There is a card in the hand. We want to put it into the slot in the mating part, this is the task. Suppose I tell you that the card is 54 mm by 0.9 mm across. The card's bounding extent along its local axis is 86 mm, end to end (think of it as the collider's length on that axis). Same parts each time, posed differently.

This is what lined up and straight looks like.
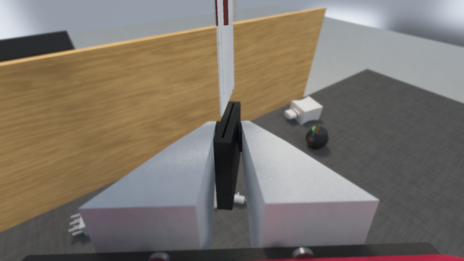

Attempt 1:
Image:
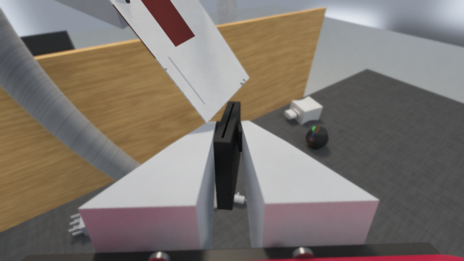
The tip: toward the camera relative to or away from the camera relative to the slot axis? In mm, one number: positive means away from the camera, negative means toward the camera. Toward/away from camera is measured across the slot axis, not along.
3
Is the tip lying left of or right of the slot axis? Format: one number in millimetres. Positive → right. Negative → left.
1
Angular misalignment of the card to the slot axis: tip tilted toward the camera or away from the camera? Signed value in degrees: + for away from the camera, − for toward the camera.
-6
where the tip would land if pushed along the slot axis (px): (231, 115)

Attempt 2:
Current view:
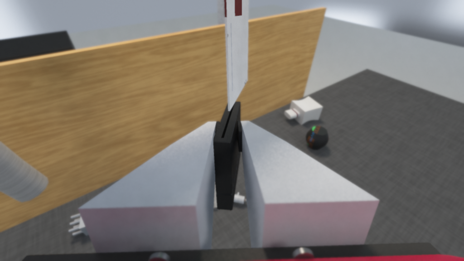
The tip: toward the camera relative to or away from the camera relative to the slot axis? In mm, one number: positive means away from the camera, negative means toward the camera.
-1
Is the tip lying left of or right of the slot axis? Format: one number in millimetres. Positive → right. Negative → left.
7
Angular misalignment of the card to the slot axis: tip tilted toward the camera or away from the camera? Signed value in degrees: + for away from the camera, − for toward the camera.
2
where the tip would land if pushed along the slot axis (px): (239, 117)

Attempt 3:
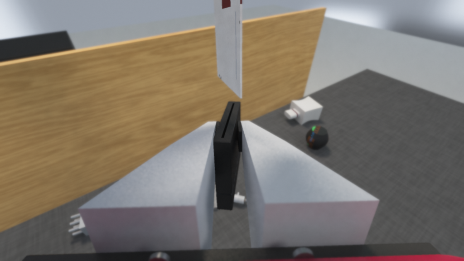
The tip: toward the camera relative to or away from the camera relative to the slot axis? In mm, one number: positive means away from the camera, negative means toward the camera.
4
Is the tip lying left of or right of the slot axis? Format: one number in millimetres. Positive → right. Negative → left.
0
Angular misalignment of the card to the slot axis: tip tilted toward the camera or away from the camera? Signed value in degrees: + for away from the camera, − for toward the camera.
0
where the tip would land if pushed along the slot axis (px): (228, 115)

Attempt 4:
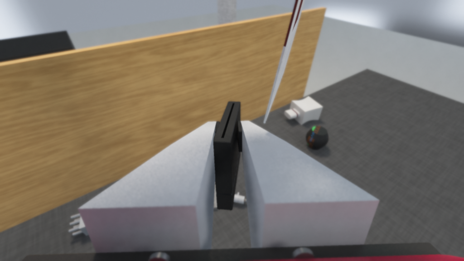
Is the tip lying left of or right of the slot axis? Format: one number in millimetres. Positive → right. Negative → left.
28
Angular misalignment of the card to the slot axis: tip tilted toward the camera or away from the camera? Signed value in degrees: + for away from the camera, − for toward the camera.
19
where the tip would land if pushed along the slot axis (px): (273, 117)

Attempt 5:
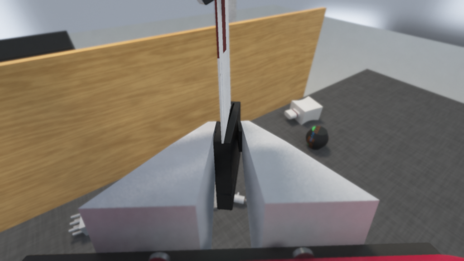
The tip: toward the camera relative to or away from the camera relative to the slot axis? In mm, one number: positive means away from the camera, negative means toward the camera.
-6
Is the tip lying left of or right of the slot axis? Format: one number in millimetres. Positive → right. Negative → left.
-1
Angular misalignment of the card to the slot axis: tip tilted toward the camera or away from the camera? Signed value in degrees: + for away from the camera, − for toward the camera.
0
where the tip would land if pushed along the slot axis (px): (227, 121)

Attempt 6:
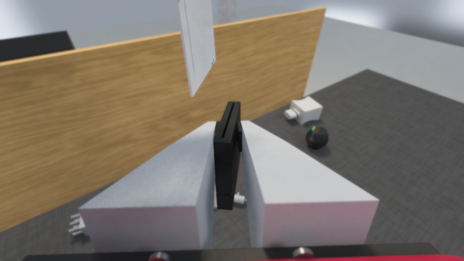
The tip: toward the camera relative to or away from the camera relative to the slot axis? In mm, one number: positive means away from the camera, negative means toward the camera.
-12
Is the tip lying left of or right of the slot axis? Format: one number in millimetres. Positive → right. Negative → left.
-12
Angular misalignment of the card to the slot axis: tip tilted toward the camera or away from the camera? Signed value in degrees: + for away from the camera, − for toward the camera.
7
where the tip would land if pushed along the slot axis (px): (209, 126)

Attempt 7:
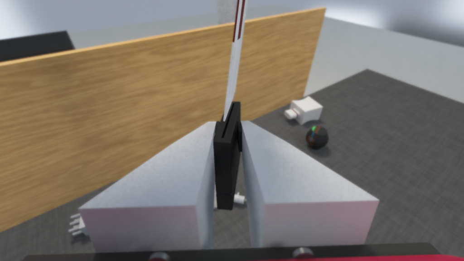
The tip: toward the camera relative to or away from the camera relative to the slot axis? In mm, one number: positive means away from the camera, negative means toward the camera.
9
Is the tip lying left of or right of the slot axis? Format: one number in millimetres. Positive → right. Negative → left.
1
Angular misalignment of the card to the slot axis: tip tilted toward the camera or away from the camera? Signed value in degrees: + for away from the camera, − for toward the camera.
1
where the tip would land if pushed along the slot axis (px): (230, 112)
